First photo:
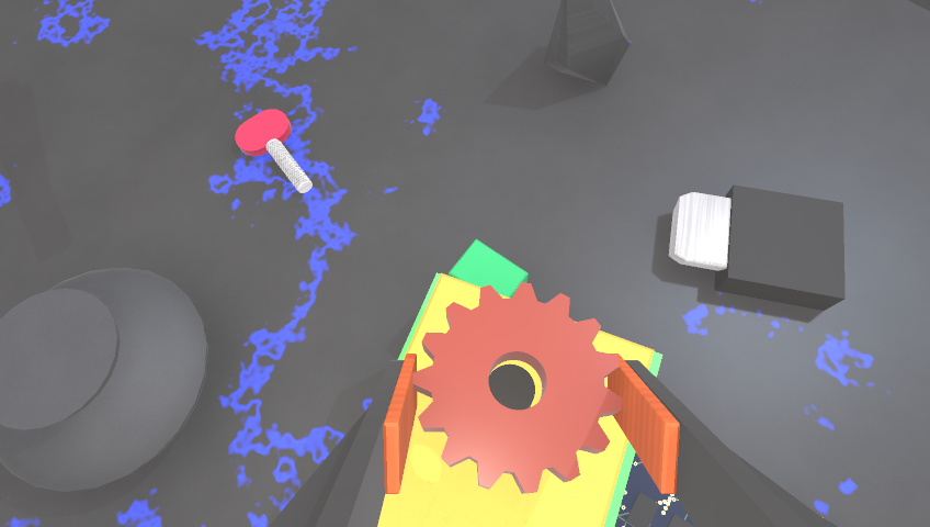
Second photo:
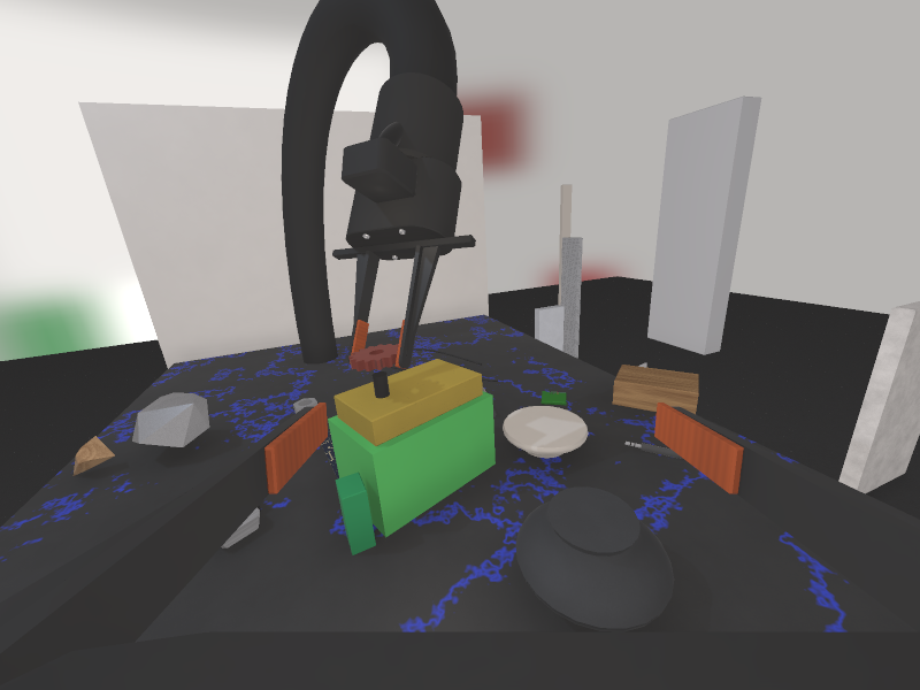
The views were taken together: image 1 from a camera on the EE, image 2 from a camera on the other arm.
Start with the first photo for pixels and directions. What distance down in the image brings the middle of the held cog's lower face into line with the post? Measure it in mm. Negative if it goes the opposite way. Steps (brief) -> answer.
Bottom at (514, 387), post at (510, 388)
Gap along the axis ≈ 10.0 mm
Pushed straight on, it lands at (513, 395)
Its miss has a component of 6.4 px down in the image
Scale that way ≈ 4.52 px/mm
Offset = 6.4 / 4.52 = 1.4 mm
=> -1.4
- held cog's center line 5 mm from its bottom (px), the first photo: (516, 382)
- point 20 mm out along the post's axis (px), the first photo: (512, 370)
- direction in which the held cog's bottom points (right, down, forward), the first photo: [0.00, 0.39, 0.92]
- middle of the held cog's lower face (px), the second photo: (378, 361)
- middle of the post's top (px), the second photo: (379, 374)
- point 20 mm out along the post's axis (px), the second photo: (376, 349)
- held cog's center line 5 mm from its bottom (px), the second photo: (377, 355)
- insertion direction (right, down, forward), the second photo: [0.06, 0.95, 0.31]
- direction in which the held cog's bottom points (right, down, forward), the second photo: [0.11, 0.95, 0.30]
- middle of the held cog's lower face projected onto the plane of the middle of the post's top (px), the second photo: (380, 373)
